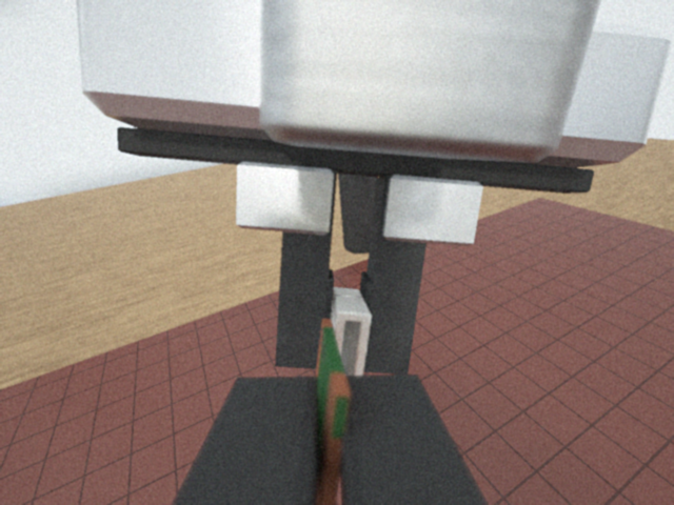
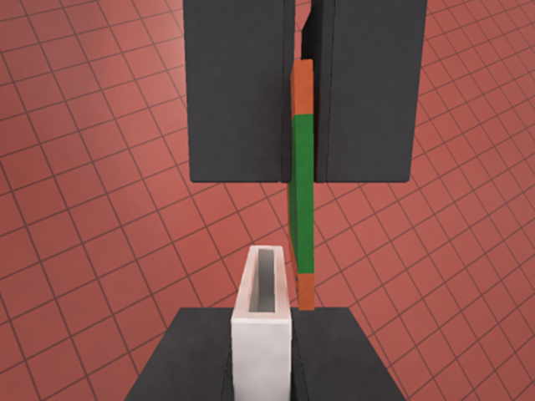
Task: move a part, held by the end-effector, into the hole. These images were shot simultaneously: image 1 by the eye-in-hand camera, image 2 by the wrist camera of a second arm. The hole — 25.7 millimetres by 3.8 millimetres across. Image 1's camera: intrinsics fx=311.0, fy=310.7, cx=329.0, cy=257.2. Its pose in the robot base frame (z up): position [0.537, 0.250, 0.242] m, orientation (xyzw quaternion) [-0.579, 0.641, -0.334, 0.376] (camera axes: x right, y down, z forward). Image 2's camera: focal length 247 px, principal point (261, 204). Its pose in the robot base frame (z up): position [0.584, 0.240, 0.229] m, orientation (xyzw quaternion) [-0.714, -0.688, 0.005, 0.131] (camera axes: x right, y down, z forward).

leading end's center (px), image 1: (321, 367)
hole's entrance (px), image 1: (346, 372)
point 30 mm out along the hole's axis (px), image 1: (363, 479)
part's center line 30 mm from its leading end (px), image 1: (330, 466)
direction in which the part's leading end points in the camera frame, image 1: [-0.07, -0.12, 0.99]
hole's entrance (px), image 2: (264, 271)
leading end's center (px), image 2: (298, 270)
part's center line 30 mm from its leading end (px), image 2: (294, 99)
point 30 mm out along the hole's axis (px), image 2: (263, 107)
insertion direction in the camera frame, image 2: [0.01, 0.99, 0.17]
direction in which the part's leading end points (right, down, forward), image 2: [0.05, 0.98, 0.21]
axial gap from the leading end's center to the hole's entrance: 0.7 mm
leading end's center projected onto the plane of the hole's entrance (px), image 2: (298, 274)
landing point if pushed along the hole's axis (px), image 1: (320, 366)
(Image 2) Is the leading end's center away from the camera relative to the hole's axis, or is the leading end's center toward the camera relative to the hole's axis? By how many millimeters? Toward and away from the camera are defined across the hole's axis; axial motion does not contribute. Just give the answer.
toward, 0.8 mm
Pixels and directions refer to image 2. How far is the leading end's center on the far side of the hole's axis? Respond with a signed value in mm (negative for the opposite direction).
-0.8
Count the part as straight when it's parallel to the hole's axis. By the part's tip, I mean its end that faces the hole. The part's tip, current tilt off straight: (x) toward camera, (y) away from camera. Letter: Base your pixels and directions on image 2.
y
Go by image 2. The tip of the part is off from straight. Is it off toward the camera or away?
away
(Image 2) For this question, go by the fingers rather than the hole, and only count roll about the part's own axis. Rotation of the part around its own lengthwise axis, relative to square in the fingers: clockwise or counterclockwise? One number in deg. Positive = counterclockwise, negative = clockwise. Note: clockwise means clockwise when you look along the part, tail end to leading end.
-7
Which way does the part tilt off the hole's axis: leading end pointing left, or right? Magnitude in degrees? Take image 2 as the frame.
right, 2°
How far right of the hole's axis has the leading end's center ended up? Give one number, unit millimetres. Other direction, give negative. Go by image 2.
+6.4
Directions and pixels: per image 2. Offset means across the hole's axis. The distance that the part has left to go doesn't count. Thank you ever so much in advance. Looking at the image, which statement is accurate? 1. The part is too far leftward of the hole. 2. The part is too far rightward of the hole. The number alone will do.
2
